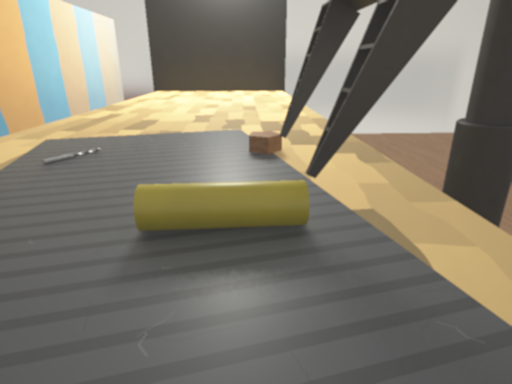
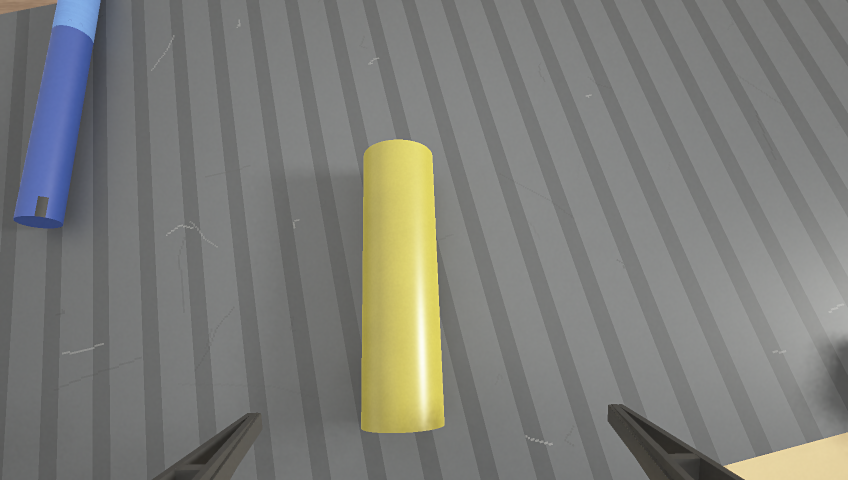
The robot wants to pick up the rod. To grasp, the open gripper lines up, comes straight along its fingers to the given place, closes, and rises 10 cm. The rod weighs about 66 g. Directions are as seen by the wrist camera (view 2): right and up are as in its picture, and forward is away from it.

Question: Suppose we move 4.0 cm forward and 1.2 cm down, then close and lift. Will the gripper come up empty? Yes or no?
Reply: No
